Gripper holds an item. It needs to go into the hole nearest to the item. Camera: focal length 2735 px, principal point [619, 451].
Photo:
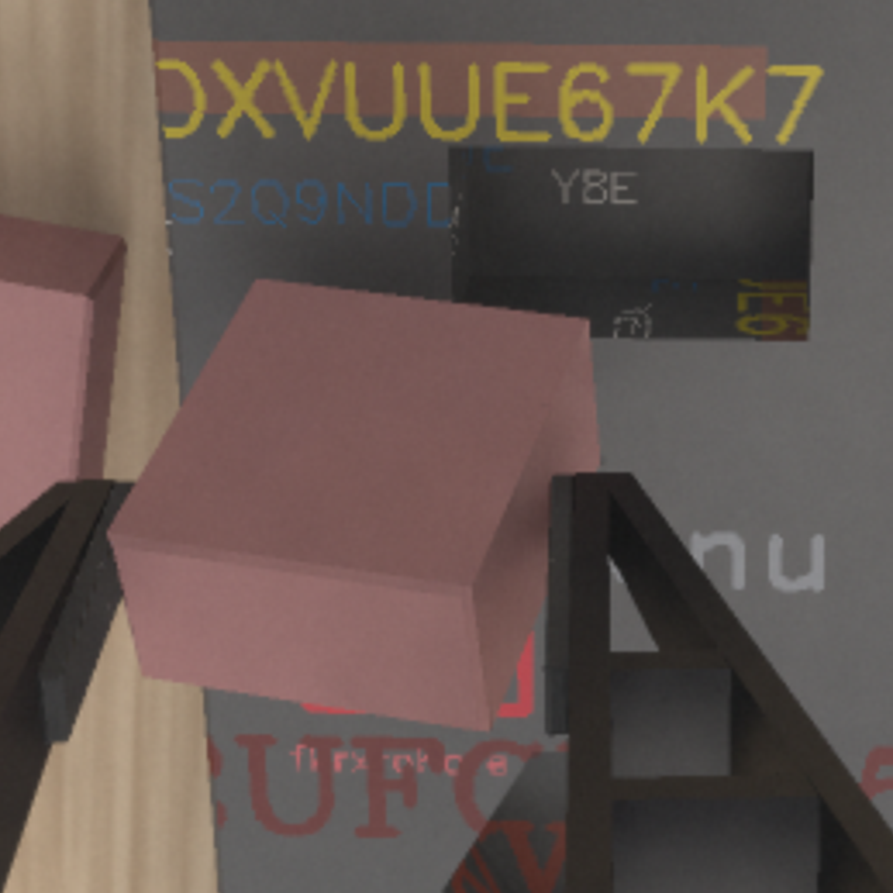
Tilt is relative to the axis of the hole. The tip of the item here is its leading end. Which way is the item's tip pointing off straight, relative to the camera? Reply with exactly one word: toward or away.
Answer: toward
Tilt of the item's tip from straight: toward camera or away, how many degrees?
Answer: Toward, 19°
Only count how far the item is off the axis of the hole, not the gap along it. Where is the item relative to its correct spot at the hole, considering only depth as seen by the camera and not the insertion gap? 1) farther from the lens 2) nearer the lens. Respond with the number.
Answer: 1
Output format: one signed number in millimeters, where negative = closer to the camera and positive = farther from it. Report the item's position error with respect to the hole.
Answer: 9
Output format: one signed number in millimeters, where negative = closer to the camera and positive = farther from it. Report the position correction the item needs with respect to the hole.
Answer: -9
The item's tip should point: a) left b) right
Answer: a
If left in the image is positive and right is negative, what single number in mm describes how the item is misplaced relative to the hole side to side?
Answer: +12 mm
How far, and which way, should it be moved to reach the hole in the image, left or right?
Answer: 12 mm right
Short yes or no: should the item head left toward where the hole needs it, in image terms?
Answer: No
